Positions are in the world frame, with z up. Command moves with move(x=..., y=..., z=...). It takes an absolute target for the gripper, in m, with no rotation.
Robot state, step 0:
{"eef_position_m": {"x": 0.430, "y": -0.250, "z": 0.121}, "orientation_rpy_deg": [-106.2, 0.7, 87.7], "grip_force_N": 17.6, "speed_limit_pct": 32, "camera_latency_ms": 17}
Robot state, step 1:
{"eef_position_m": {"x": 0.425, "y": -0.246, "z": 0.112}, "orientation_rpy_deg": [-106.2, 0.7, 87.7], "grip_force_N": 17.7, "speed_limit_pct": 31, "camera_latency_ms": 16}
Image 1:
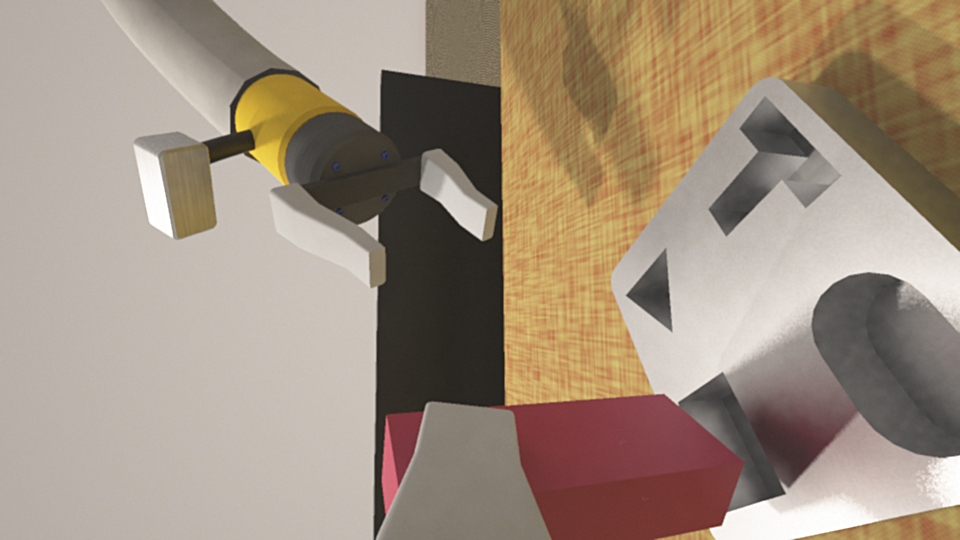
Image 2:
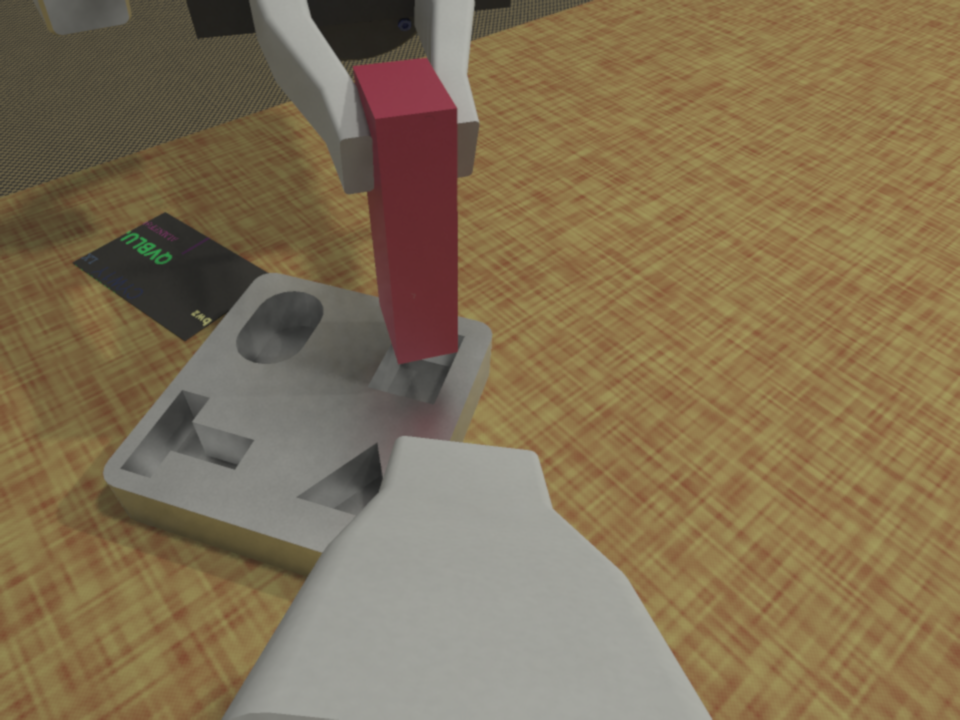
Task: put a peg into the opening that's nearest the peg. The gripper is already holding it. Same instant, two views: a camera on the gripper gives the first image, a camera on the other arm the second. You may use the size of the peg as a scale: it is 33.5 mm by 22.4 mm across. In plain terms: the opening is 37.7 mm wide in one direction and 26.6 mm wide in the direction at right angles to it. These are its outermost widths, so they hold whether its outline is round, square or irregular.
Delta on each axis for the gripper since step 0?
{"x": -0.005, "y": 0.004, "z": -0.009}
